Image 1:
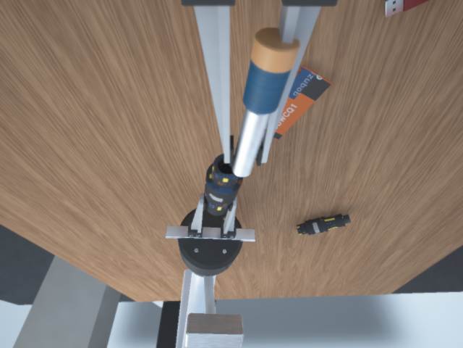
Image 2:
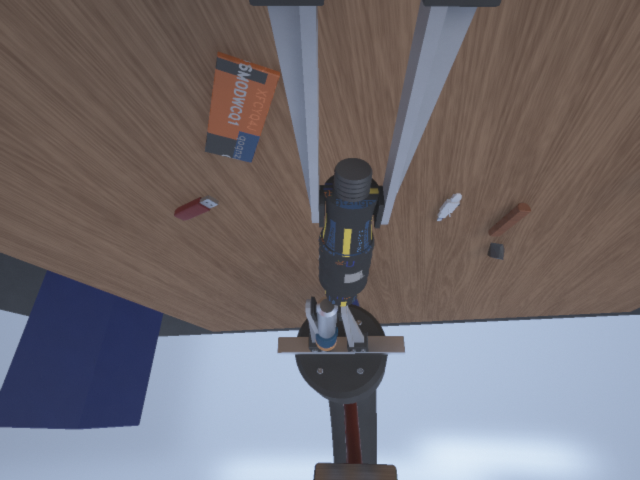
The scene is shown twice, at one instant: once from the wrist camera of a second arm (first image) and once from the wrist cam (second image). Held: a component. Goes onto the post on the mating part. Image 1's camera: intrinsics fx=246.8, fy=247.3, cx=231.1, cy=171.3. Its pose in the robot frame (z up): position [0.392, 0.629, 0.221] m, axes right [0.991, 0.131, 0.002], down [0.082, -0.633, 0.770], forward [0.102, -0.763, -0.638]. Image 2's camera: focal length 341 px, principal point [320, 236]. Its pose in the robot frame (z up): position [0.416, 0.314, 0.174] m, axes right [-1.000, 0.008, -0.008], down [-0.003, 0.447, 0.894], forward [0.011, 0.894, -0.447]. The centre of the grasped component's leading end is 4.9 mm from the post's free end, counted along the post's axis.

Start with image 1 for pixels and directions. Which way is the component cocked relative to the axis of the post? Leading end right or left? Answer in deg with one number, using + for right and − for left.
2

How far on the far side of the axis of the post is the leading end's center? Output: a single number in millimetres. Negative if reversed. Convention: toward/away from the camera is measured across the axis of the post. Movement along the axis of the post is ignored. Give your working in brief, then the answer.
Image 1: leading end at [227, 165], post at [241, 170]
Image 2: leading end at [341, 292], post at [327, 305]
Let g be the gap along the axis, d the offset away from image 1's camera, and s the offset to the right in image 1
s ≈ -9.4 mm
In image 1 it looks -0.6 mm out along the axis: 0.6 g - 0.8 d - 0.04 s = -0.6
In image 2 it looks 8.0 mm out along the axis: 0.33 g + 0.92 d - 0.2 s = 8.0
Solving: g = 4.9 mm, d = 4.9 mm
Answer: 4.9

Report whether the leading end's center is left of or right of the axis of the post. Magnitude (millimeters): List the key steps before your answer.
Leading end at [227, 165], post at [241, 170]
Gap along the axis ≈ 4.9 mm
Pushed straight on, it lands at [228, 161]
Its miss has a component of 14.7 px left
Scale that way ≈ 1.57 px/mm
Offset = 14.7 / 1.57 = 9.4 mm
Answer: 9.4 mm left

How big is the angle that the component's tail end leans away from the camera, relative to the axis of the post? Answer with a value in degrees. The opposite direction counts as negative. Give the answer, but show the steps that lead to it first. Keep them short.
Leading end at [227, 165]
50 mm back along its center line: [220, 192]
If it were straight, that would be at [220, 202]
The difference has a component of 8.6 px away from the camera
At about 1.05 px/mm, that's 8.6 / 1.05 = 8.2 mm
Its tail end leans asin(8.2 / 50) = 9° that way, so its leading end points towards the camera
Answer: 9
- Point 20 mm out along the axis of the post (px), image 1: [236, 187]
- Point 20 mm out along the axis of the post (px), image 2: [327, 293]
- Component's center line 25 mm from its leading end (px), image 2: [343, 267]
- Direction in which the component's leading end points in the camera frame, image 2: [0.00, 0.65, 0.76]
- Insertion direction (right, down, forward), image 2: [0.01, 0.51, 0.86]
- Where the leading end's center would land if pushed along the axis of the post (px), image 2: [341, 295]

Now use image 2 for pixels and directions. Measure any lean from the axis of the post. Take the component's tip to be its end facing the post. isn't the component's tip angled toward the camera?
yes

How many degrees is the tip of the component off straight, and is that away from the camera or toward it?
10°, toward the camera
